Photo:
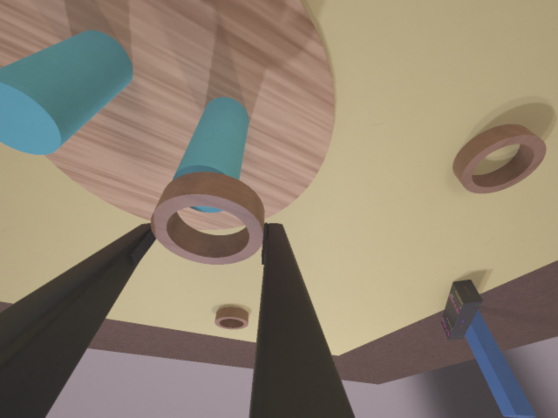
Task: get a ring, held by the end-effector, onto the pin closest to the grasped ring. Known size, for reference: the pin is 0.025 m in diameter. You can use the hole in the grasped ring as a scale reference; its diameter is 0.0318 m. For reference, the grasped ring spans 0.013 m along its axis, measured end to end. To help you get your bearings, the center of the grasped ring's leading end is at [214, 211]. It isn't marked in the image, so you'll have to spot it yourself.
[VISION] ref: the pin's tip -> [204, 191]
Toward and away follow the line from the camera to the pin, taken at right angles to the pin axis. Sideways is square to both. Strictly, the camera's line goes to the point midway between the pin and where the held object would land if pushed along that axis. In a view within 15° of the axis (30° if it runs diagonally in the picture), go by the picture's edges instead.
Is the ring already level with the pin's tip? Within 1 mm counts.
yes
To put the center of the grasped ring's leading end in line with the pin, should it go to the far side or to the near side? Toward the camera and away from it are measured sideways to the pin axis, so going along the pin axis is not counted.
near side
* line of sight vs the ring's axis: 48 deg
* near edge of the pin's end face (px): [210, 167]
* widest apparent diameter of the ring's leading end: 105 px
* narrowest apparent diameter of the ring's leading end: 69 px
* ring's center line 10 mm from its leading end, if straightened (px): [209, 229]
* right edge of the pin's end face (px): [235, 199]
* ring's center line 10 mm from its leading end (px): [209, 229]
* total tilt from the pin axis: 0 deg
